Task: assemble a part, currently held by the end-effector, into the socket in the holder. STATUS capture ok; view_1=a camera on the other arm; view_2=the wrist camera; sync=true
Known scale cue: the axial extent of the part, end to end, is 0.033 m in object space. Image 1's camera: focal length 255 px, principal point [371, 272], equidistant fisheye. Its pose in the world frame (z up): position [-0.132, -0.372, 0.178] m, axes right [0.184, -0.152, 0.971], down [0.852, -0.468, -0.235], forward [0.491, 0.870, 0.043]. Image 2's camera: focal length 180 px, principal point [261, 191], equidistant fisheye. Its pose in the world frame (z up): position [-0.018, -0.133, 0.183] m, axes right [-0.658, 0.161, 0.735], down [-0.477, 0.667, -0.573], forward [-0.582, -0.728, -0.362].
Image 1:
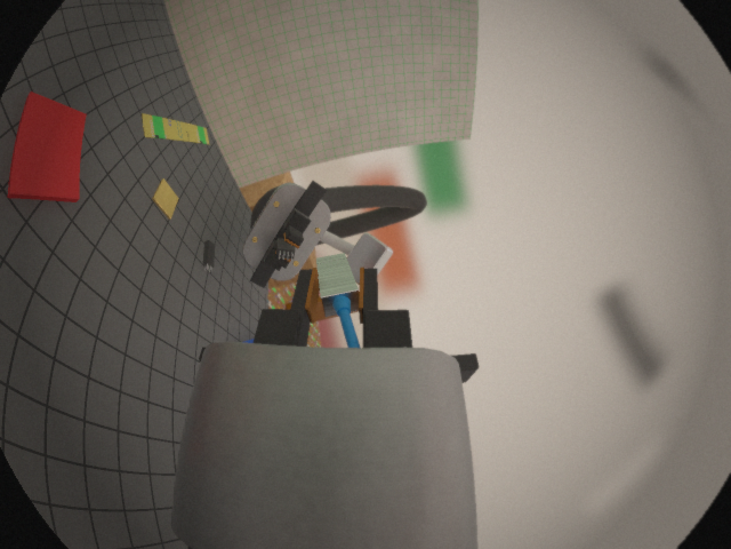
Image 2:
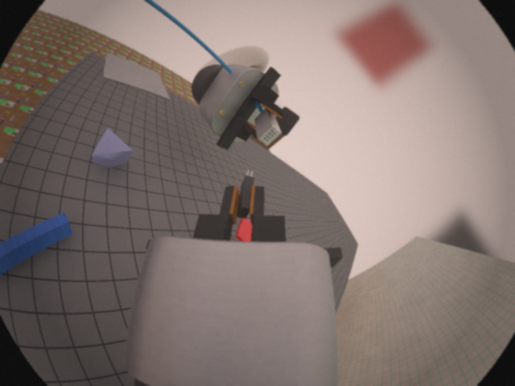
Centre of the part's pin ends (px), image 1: [286, 256]
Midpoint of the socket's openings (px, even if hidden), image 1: [331, 263]
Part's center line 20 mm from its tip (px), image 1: [285, 247]
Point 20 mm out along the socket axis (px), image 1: [328, 249]
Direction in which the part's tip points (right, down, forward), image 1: [0.34, 0.36, -0.87]
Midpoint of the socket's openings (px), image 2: [269, 136]
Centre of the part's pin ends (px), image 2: [248, 175]
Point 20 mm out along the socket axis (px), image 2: [273, 150]
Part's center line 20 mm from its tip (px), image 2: [245, 196]
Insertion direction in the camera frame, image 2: [-0.09, -0.72, 0.69]
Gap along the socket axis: 19.6 mm
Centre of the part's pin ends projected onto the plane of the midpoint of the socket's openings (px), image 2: [247, 158]
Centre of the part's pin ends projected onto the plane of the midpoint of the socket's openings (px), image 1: [283, 271]
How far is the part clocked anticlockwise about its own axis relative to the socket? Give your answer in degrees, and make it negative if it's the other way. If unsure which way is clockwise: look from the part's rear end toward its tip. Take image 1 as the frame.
22
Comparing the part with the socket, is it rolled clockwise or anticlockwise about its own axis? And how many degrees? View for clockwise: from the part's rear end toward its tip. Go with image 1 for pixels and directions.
22° anticlockwise
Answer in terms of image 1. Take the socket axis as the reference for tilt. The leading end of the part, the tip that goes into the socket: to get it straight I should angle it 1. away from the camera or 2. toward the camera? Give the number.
1
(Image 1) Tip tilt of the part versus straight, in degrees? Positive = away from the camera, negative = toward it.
-5°
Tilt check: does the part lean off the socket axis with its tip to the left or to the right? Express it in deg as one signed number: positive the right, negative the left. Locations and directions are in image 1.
6
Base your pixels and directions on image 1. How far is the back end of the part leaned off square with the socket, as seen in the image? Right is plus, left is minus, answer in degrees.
-6°
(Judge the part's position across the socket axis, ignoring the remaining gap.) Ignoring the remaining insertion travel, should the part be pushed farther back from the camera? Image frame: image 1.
No.
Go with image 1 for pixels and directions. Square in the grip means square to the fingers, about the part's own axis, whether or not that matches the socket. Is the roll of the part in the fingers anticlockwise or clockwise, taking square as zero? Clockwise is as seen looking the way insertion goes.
Clockwise
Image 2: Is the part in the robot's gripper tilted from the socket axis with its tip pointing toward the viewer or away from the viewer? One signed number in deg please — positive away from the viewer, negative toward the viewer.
-1
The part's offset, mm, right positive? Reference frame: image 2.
-18.9 mm
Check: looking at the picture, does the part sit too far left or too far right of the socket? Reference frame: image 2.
Too far left
